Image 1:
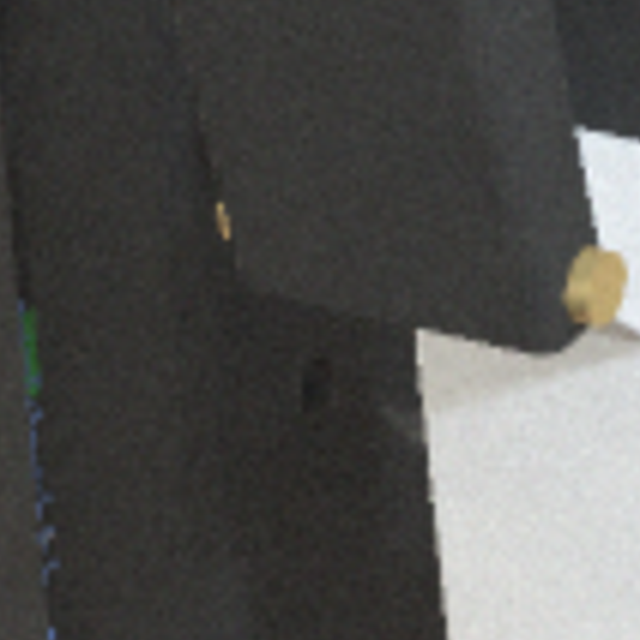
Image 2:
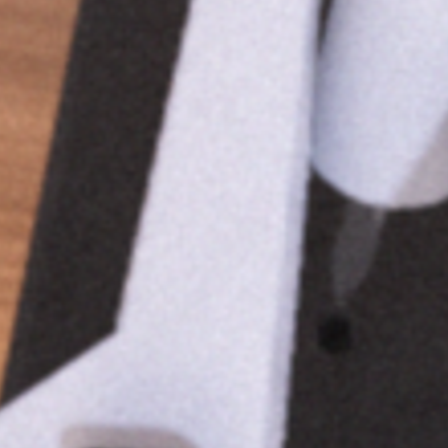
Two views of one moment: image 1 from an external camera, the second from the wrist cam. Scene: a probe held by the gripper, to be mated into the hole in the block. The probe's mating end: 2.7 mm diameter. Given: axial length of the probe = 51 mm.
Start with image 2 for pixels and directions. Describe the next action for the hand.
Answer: Tilt the probe's back end 11° left and 14° to the near side, pivoting on its tip. Then guide it straight in.
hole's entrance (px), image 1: [316, 384]
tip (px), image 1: [372, 399]
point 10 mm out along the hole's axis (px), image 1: [455, 417]
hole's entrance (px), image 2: [336, 333]
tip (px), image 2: [338, 303]
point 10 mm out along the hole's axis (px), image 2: [338, 259]
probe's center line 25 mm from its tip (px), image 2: [419, 28]
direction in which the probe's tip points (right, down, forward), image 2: [-0.21, 0.82, 0.52]
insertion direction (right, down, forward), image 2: [-0.02, 0.68, 0.73]
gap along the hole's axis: 0.0041 m
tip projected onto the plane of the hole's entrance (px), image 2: [338, 333]
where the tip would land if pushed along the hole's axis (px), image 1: [316, 385]
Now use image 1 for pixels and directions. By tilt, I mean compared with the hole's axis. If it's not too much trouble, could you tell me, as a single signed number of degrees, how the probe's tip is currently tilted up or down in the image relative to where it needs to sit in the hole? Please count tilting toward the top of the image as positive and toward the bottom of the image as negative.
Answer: +18°
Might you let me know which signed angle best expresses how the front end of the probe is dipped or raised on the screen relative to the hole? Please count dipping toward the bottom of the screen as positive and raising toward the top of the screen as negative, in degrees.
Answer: -18°
